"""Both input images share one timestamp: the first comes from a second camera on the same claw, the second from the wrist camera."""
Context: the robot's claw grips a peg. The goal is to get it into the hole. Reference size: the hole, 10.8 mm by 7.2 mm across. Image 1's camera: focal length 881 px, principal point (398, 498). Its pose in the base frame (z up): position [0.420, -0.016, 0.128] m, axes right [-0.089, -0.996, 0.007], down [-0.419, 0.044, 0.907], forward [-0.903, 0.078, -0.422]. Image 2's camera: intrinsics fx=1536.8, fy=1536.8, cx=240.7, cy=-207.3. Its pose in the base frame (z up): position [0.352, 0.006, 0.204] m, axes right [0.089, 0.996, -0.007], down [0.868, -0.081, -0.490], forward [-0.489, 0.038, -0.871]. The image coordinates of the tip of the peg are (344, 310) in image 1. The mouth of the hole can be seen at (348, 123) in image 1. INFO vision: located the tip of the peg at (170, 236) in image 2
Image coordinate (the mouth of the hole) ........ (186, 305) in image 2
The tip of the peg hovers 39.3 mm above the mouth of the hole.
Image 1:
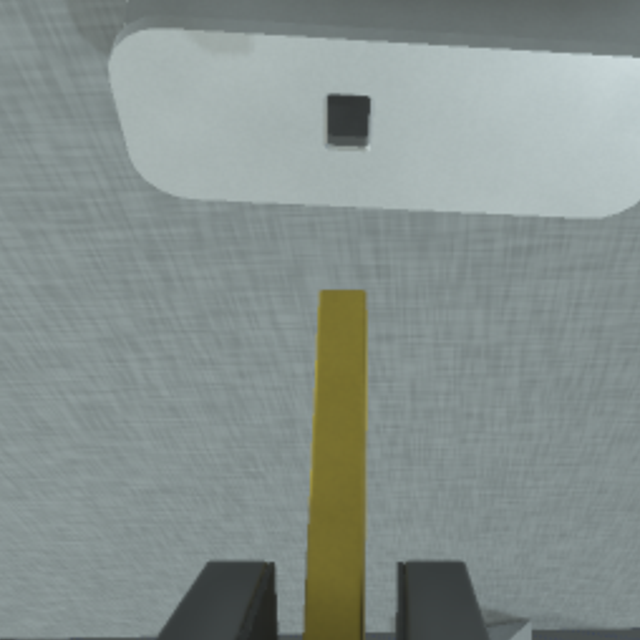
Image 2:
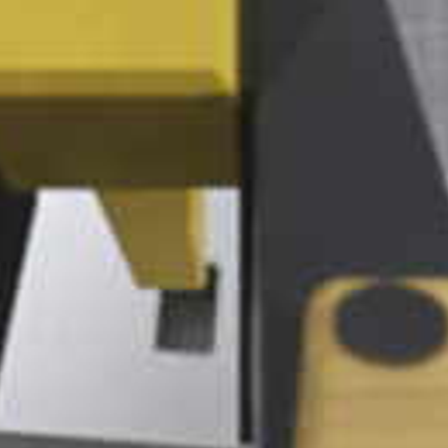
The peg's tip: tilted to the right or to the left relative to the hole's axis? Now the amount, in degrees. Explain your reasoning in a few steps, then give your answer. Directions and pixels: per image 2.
Tip at (170, 236)
50 mm back along its center line: (137, 112)
If it were straight, that would be at (138, 72)
The difference has a component of 0.1 px to the left
At about 13.83 px/mm, that's 0.1 / 13.83 = 0.0 mm
Its rear end leans asin(0.0 / 50) = 0° that way
Answer: 0°

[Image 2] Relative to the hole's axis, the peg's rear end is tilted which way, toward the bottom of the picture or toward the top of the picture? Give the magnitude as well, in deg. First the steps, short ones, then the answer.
Tip at (170, 236)
50 mm back along its center line: (137, 112)
If it were straight, that would be at (138, 72)
The difference has a component of 39.3 px toward the bottom of the picture
At about 13.39 px/mm, that's 39.3 / 13.39 = 2.9 mm
Its rear end leans asin(2.9 / 50) = 3° that way, so its tip points toward the top of the picture
Answer: 3° down

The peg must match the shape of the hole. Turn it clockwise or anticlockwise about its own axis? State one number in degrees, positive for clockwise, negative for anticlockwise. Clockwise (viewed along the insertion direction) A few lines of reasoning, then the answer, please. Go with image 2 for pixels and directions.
Across its tip, its midline runs from (143, 236) to (198, 236)
Matched to the hole, that would run from (143, 234) to (198, 238)
So it's rolled about 4° anticlockwise
Answer: 4

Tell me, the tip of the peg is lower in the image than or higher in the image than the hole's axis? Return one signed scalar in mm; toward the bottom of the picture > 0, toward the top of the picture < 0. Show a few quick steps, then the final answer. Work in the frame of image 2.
Tip at (170, 236), hole at (186, 305)
Gap along the axis ≈ 39.3 mm
Pushed straight in, it lands at (185, 312)
Its miss has a component of 7.3 px toward the bottom of the picture
Scale that way ≈ 8.39 px/mm
Offset = 7.3 / 8.39 = 0.9 mm
Answer: 0.9

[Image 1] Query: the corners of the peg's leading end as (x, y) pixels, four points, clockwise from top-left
(323, 289), (361, 289), (363, 329), (328, 329)

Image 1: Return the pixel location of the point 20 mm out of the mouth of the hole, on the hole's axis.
(346, 214)

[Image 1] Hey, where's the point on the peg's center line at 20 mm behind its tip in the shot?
(341, 422)

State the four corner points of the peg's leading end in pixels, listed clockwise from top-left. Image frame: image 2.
(144, 191), (198, 191), (197, 283), (142, 283)

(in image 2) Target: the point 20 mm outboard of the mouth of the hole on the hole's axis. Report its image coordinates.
(180, 269)

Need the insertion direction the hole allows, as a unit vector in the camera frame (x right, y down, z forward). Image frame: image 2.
[0.01, 0.49, 0.87]

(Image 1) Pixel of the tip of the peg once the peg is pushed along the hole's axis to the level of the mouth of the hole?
(348, 119)
